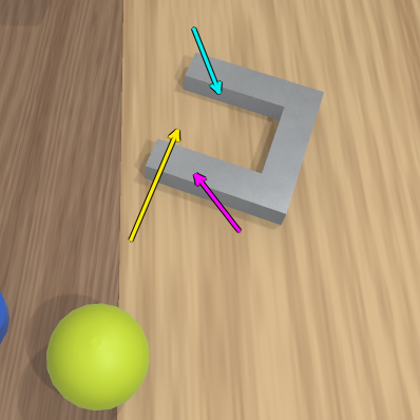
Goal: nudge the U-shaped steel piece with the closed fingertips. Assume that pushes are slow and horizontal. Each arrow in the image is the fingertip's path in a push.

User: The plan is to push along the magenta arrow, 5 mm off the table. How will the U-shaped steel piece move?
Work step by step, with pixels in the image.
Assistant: The push goes from (238, 230) to (195, 175).
In the image, it goes mostly up.
The center of mass is at (247, 138).
The push's line passes left of the center of mass.
Pushing up, left of the center of mass, turns it clockwise.
Answer: It slides, and turns clockwise by about 15° (seen from above).
